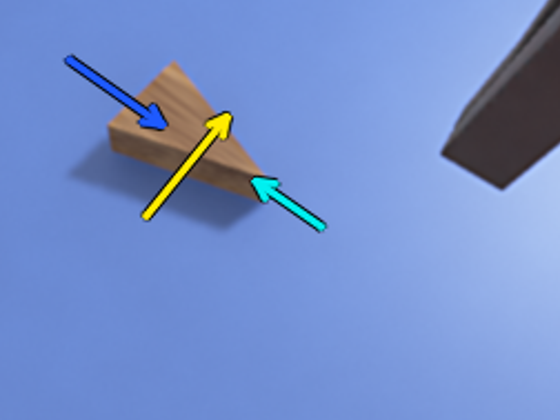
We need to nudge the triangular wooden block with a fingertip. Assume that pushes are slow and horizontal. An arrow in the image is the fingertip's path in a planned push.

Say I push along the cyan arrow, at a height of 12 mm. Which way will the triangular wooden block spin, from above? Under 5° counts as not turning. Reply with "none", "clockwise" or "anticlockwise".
none

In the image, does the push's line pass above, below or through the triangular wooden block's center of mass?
Through it

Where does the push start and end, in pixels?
From (321, 226) to (255, 181)
